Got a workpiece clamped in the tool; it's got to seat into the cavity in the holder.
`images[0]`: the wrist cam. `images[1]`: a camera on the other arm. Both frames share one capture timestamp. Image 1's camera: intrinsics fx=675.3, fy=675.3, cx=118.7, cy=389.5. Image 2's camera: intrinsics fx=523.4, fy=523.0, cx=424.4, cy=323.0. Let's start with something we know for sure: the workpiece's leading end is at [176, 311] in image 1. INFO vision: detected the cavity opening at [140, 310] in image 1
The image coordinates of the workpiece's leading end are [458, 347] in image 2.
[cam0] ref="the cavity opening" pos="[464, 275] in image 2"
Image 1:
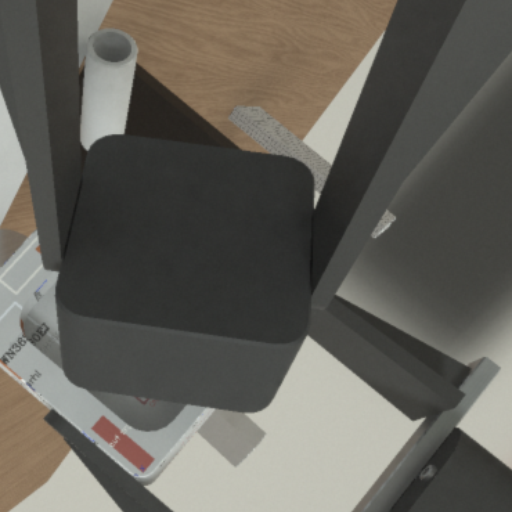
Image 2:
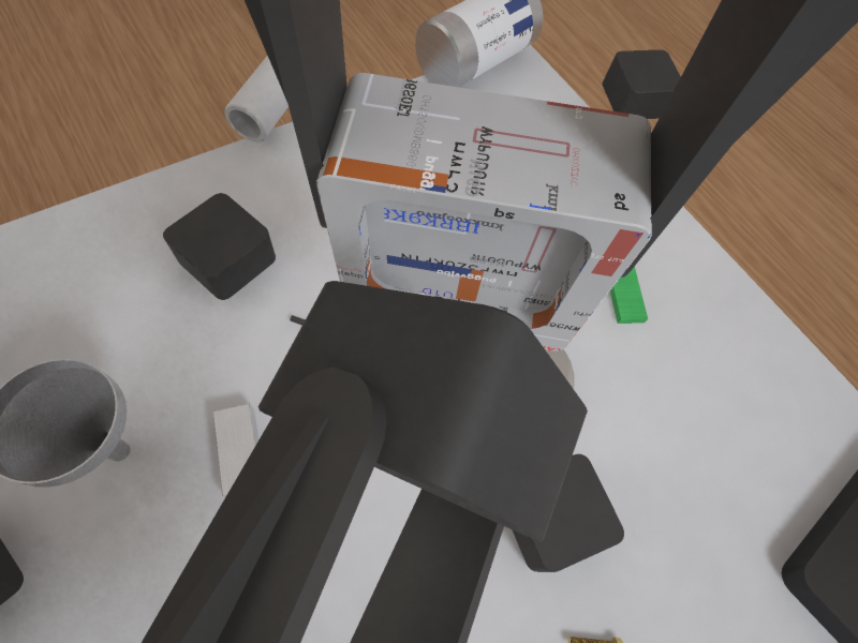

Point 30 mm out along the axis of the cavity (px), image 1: [137, 268]
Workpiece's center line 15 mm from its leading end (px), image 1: [183, 273]
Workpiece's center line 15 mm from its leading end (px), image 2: [430, 412]
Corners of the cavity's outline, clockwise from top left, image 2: [354, 194], [603, 235], [542, 333], [369, 303]
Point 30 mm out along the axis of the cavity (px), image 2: [446, 387]
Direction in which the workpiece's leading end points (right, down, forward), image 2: [0.40, -0.87, 0.29]
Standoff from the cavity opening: 25.0 mm
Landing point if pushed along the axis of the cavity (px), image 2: [473, 249]
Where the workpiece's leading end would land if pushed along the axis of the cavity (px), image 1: [174, 341]

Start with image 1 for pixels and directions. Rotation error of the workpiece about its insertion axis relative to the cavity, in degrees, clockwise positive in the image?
-32

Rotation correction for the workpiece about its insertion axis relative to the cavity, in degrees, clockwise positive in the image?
+32

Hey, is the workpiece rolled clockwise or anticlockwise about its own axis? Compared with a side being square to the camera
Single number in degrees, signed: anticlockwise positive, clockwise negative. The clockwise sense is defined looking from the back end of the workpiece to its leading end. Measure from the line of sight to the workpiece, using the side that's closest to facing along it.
2

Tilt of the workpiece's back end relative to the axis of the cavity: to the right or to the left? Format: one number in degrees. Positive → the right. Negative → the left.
5

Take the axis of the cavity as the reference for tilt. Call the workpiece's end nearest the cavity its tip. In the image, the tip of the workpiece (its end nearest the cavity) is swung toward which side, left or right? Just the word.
left

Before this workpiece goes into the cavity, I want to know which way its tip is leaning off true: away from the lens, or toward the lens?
Toward the lens

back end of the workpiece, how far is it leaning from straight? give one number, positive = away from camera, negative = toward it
+14°

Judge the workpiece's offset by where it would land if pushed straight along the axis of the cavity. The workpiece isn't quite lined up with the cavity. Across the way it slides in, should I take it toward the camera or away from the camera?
away

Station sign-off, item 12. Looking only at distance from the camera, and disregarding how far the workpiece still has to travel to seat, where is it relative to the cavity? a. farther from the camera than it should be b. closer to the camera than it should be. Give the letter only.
b

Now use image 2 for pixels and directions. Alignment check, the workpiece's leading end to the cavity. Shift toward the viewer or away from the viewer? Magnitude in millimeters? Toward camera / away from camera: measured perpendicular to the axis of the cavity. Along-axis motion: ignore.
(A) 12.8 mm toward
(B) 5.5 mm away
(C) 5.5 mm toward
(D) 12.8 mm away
D

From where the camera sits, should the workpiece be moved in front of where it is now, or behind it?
behind
